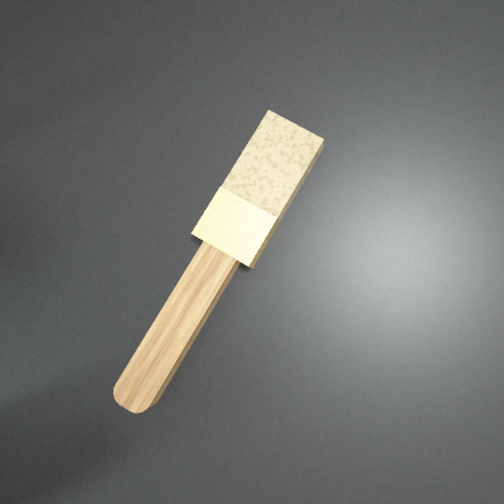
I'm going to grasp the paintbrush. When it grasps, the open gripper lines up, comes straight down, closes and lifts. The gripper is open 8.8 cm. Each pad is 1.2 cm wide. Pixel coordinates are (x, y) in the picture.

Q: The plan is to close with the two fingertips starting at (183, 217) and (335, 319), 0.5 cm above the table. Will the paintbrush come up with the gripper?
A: Yes.
